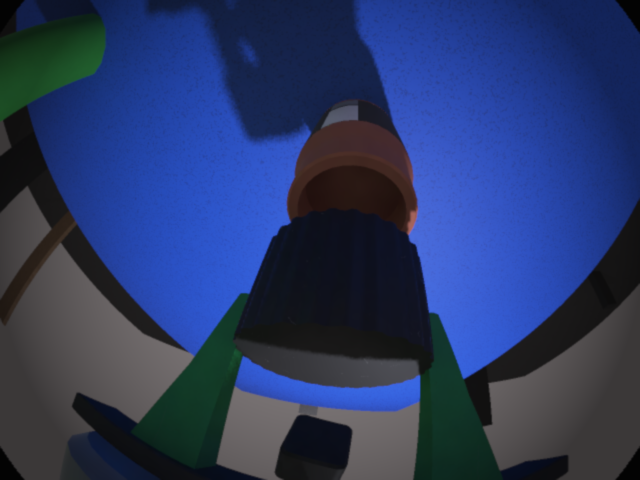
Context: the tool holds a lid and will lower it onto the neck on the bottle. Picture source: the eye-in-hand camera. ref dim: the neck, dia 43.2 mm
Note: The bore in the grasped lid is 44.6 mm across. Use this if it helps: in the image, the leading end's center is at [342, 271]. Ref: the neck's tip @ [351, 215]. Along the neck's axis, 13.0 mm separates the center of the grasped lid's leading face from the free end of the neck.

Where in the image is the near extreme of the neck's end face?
[356, 155]
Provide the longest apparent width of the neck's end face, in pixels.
127 px
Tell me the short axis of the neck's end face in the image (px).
103 px
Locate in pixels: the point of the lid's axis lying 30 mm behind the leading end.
[331, 363]
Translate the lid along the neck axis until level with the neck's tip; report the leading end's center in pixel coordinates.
[345, 243]
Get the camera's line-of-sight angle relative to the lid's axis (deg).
50°
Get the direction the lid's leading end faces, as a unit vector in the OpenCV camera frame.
[0.14, -0.68, 0.72]
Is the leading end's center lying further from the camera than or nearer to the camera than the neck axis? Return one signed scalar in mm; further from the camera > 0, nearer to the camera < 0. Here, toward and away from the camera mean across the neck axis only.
13
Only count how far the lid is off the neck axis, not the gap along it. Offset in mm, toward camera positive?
-13 mm
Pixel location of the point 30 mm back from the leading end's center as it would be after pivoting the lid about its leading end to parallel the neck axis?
[331, 363]
